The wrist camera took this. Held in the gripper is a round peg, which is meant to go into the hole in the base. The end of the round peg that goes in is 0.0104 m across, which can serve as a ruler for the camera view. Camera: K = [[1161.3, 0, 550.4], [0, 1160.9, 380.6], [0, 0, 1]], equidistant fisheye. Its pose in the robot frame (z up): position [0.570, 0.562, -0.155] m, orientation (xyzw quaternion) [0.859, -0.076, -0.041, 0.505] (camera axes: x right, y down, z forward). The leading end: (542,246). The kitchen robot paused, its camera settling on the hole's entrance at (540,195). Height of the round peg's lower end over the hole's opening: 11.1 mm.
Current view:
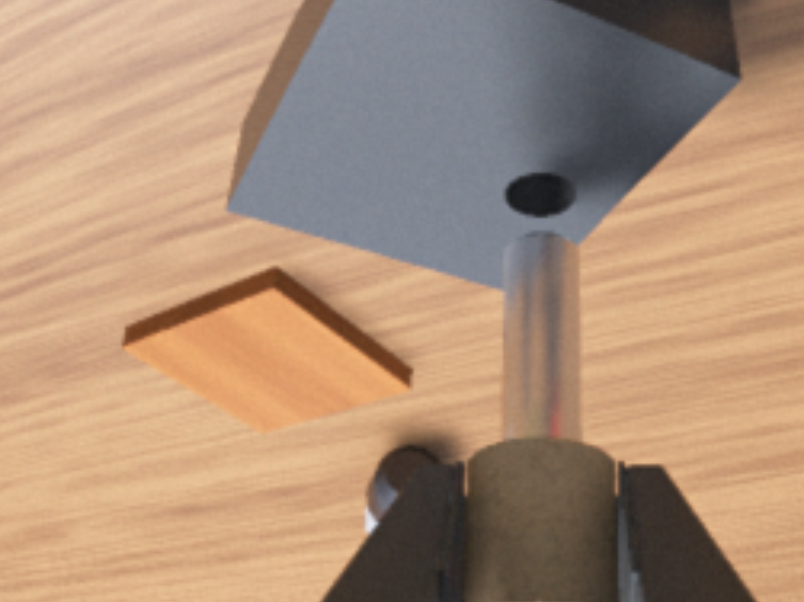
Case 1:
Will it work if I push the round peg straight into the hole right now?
No. Swing the round peg's tail end 4.0° toward the camera, pivoting on its leading end. Shift the round peg 2.6 mm away from the camera. Then push it straight in.
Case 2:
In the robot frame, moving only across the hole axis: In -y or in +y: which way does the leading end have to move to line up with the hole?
-y
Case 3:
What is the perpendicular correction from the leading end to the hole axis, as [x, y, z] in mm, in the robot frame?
[-0.7, -2.5, 0.0]
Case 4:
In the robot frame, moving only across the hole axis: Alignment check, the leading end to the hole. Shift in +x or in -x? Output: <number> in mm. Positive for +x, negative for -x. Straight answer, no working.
-0.7
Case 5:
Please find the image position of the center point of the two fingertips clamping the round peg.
(541,522)
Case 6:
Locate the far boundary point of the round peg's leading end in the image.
(542,261)
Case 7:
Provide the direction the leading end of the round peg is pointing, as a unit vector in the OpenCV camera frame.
[0.00, -0.91, 0.43]
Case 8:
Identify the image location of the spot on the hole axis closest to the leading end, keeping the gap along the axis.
(540,257)
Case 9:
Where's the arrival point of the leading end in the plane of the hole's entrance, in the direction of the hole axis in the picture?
(542,184)
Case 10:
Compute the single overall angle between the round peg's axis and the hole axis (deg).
4.0
